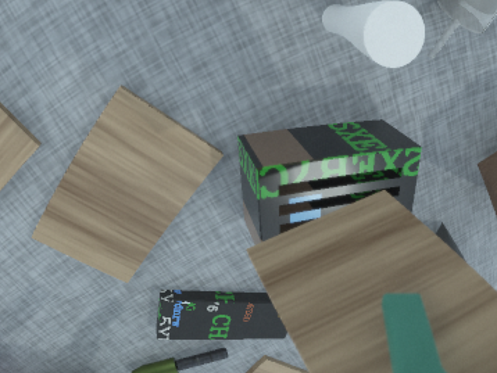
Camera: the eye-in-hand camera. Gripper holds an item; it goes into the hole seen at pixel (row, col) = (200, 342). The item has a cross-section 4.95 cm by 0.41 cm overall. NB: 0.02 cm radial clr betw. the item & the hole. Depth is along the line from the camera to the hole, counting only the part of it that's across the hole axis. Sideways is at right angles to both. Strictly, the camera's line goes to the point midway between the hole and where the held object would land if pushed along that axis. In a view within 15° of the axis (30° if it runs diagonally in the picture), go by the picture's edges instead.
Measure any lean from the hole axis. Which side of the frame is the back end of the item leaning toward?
Right
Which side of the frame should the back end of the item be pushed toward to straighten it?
Left
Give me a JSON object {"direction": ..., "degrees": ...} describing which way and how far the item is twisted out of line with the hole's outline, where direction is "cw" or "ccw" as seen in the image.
{"direction": "ccw", "degrees": 13}
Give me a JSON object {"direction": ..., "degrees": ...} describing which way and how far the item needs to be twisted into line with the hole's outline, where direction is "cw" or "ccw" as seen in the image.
{"direction": "cw", "degrees": 13}
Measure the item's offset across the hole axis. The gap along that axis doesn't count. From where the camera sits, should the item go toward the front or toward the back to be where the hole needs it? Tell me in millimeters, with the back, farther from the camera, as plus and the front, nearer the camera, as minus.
+14 mm
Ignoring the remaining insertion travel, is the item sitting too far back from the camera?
No.
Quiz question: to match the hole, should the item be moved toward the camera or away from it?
Away from it
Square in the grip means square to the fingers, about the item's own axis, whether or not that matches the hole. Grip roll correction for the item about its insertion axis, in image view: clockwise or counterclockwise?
clockwise
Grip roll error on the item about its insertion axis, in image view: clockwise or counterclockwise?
counterclockwise
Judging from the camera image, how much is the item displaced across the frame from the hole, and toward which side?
11 mm toward the left
